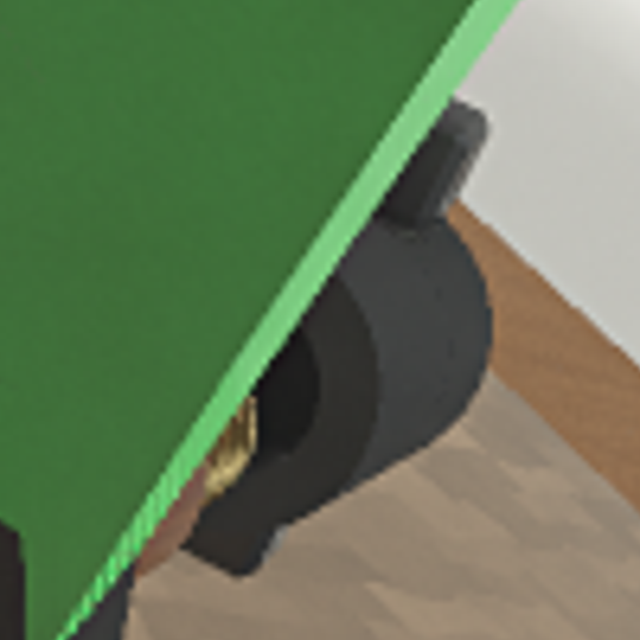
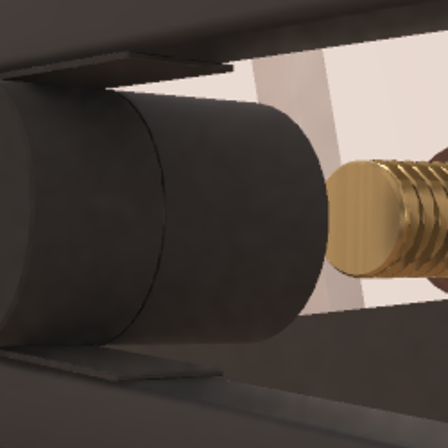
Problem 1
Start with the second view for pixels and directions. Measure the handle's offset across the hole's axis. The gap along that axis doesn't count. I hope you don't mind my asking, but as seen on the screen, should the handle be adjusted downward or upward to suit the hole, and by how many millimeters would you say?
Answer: Downward, 1.1 mm

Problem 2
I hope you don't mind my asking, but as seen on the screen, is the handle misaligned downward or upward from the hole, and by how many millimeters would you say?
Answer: Upward, 1.1 mm

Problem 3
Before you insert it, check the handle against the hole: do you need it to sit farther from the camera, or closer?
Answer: Closer

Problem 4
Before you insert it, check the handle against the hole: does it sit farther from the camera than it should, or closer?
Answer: Farther

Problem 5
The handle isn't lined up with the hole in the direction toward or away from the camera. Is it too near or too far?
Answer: Too far
